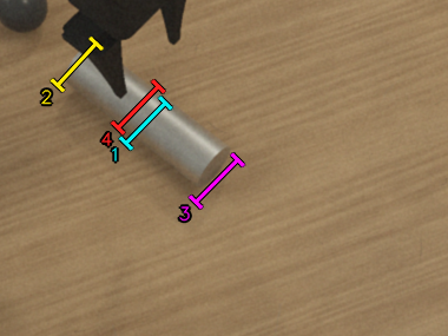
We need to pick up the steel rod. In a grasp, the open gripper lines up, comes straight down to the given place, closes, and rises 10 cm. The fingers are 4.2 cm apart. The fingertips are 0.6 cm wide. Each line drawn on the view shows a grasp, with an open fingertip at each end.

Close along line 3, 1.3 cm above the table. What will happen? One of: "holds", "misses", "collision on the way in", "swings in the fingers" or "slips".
misses
